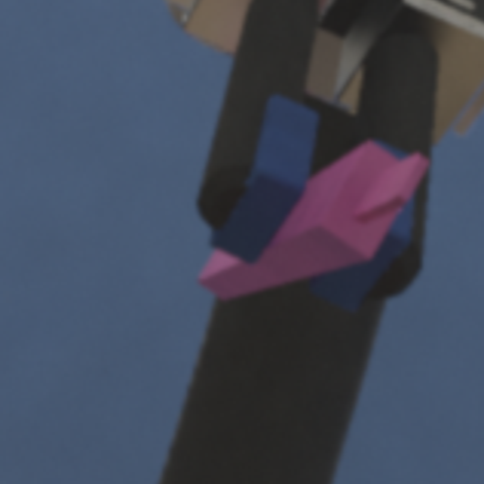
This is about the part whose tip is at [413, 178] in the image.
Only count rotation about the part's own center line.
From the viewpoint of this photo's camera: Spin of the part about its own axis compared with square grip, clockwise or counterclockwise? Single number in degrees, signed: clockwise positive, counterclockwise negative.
10
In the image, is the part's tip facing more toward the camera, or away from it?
Toward
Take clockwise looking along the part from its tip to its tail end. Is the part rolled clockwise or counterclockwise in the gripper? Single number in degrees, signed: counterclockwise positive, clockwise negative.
-10
